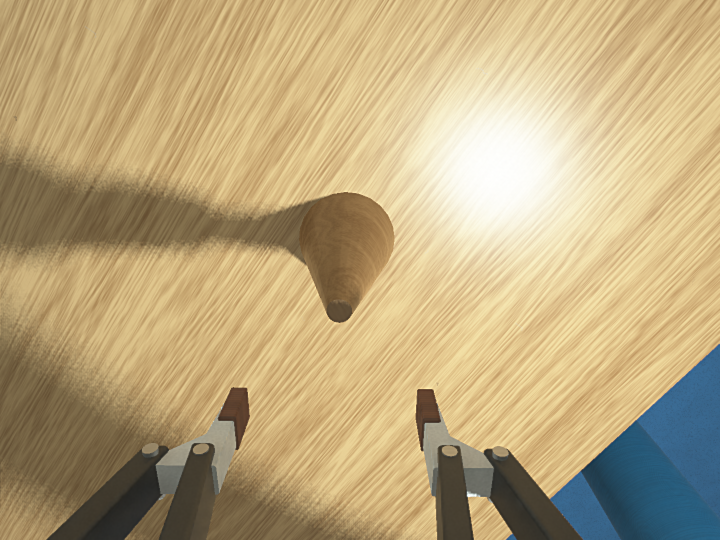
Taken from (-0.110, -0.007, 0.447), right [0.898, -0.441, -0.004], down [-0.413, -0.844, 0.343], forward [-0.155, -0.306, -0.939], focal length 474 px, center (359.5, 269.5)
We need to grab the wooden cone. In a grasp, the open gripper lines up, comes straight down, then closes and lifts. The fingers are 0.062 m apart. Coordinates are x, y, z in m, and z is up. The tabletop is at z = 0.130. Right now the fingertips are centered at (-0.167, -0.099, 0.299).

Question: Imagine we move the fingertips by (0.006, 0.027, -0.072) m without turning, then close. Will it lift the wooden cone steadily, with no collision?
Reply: No

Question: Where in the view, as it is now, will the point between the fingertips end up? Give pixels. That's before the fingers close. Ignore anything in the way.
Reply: (327, 269)

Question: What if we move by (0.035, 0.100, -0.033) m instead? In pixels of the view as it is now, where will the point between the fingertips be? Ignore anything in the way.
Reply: (298, 102)

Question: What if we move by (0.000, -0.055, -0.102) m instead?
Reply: (383, 370)

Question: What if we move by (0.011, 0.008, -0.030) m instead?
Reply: (351, 336)

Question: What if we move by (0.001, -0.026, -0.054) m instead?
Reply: (365, 375)

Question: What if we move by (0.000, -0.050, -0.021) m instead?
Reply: (386, 458)

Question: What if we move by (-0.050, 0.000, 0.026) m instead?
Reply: (196, 505)

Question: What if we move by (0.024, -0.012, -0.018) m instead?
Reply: (400, 377)

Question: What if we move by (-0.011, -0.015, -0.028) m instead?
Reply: (328, 399)
